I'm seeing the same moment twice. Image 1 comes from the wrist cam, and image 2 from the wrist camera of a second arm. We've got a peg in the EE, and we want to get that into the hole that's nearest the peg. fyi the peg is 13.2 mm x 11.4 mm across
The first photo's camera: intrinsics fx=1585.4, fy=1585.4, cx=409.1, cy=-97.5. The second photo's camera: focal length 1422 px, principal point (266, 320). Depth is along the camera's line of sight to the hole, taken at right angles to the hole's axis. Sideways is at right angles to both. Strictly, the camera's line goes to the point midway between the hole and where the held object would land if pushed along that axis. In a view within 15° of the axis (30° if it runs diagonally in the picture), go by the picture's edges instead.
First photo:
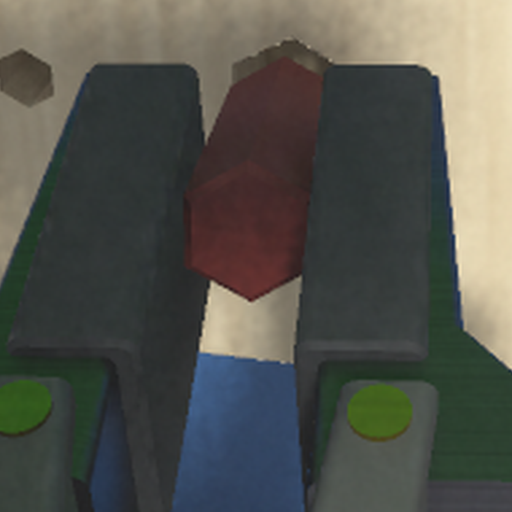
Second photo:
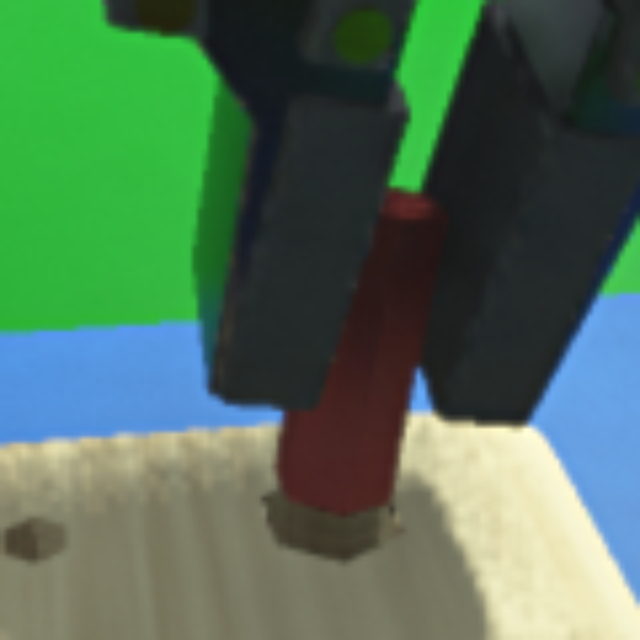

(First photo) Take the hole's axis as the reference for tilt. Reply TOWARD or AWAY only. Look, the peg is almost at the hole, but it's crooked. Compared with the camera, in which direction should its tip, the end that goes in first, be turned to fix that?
TOWARD
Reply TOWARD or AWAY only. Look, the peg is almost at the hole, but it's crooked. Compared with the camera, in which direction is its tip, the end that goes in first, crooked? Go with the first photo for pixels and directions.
AWAY
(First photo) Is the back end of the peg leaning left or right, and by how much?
Right, 4°
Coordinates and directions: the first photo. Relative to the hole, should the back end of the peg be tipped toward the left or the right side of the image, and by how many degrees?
Toward the left side, 4 degrees
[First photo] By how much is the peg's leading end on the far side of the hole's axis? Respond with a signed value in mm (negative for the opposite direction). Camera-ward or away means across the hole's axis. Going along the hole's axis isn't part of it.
-0.1
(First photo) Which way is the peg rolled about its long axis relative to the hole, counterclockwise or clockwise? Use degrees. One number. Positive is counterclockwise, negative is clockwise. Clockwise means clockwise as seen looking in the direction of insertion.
0
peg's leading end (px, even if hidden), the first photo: (286, 113)
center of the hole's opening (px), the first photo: (294, 101)
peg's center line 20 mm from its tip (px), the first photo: (264, 182)
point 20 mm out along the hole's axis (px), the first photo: (240, 205)
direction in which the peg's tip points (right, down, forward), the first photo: [0.02, -0.19, 0.98]
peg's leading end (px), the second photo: (330, 492)
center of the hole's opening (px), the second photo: (330, 514)
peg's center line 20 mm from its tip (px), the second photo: (363, 313)
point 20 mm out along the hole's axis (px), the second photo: (339, 355)
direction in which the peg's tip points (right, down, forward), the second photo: [-0.15, 0.94, 0.30]
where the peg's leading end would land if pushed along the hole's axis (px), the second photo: (329, 513)
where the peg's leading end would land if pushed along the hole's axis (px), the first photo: (292, 100)
